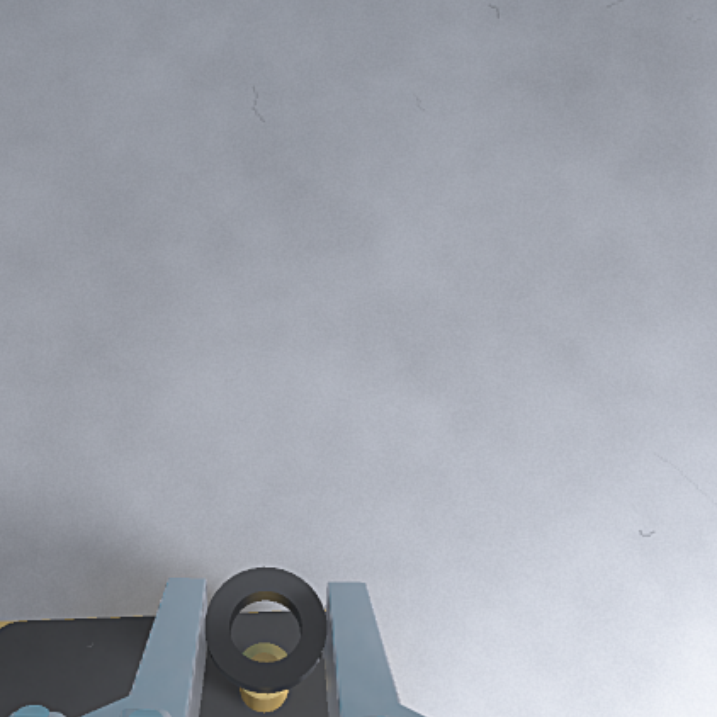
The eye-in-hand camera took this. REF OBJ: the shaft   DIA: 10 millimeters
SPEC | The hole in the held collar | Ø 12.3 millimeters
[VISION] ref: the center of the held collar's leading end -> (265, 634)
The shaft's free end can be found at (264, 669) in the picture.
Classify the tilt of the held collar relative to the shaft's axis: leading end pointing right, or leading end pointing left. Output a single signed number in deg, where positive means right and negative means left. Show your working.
Leading end at (265, 634)
10 mm back along its center line: (265, 623)
If it were straight, that would be at (265, 626)
The difference has a component of 0.0 px right
At about 6.01 px/mm, that's 0.0 / 6.01 = 0.0 mm
Its tail end leans asin(0.0 / 10) = 0° that way
Final answer: 0
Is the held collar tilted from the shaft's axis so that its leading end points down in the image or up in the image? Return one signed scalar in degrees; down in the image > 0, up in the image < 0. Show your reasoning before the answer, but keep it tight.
Leading end at (265, 634)
10 mm back along its center line: (265, 623)
If it were straight, that would be at (265, 626)
The difference has a component of 3.4 px up in the image
At about 5.96 px/mm, that's 3.4 / 5.96 = 0.6 mm
Its tail end leans asin(0.6 / 10) = 3° that way, so its leading end points down in the image
Final answer: 3
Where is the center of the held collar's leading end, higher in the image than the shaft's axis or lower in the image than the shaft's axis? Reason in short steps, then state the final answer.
Leading end at (265, 634), shaft at (264, 669)
Gap along the axis ≈ 0.7 mm
Pushed straight on, it lands at (265, 635)
Its miss has a component of 34.2 px up in the image
Scale that way ≈ 5.69 px/mm
Offset = 34.2 / 5.69 = 6.0 mm
Final answer: higher
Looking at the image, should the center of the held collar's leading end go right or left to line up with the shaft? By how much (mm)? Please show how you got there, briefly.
Leading end at (265, 634), shaft at (264, 669)
Gap along the axis ≈ 0.7 mm
Pushed straight on, it lands at (265, 635)
Its miss has a component of 1.5 px right
Scale that way ≈ 5.7 px/mm
Offset = 1.5 / 5.7 = 0.3 mm
Final answer: left, 0.3 mm
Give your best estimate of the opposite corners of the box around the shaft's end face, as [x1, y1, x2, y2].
[247, 652, 281, 686]
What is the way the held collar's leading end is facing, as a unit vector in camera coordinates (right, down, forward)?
[0.05, 0.30, 0.95]
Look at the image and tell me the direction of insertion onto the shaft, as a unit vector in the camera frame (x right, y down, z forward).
[0.05, 0.24, 0.97]
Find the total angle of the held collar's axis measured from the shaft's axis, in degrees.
3°
